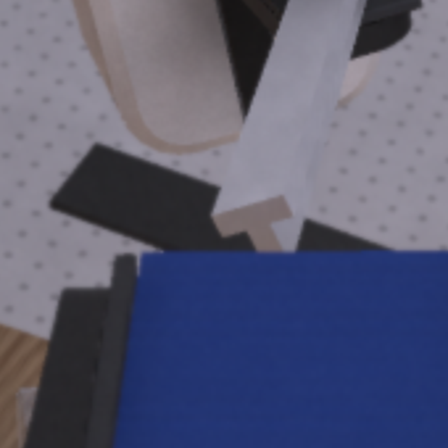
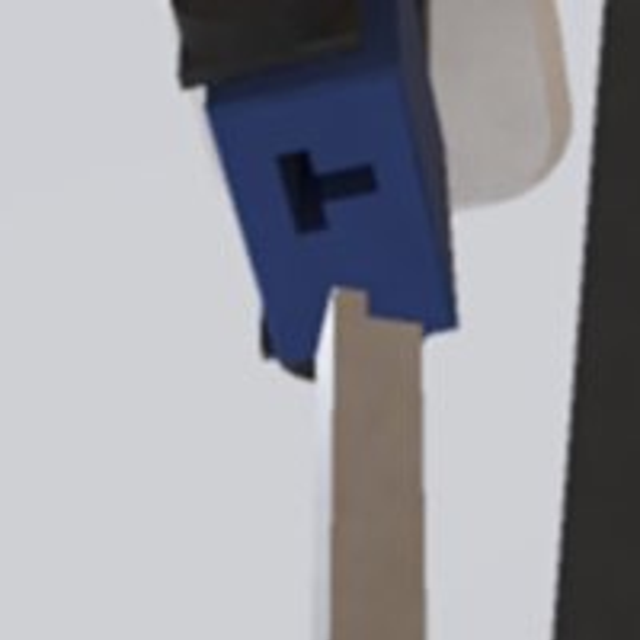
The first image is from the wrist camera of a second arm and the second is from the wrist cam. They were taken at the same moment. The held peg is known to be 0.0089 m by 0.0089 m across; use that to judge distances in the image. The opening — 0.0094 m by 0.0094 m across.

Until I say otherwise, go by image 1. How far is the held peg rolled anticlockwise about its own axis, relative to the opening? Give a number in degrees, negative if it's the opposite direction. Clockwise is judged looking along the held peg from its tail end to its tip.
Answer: -23.2
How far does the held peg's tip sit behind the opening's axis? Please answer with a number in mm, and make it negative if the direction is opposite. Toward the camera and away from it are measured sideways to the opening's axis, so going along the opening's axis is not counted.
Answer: 4
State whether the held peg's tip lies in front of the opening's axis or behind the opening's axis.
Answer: behind
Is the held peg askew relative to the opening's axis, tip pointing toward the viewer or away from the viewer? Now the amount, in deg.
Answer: 3.4° away
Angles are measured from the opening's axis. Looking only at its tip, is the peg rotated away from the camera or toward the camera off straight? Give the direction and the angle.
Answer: Away from the camera, 3.4°
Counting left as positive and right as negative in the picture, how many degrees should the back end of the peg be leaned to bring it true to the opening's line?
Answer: 8.8°
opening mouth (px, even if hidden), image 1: [257, 338]
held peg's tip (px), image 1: [263, 237]
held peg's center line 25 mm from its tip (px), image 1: [298, 126]
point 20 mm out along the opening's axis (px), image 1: [260, 235]
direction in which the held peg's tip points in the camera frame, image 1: [-0.17, 0.58, -0.80]
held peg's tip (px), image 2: [372, 329]
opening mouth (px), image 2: [330, 186]
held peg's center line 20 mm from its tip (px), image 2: [372, 490]
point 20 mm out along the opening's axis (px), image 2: [331, 299]
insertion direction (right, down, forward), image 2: [0.00, -0.74, 0.67]
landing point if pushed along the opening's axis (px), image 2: [367, 180]
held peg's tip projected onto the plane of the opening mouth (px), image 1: [259, 369]
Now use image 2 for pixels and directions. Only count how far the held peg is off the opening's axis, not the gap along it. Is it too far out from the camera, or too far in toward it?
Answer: Too far in toward the camera, 1 mm.
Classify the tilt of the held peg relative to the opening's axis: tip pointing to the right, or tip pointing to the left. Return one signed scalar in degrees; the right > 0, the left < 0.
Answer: 1.1
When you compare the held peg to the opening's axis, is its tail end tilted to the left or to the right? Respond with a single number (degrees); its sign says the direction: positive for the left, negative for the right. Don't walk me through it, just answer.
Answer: 1.1
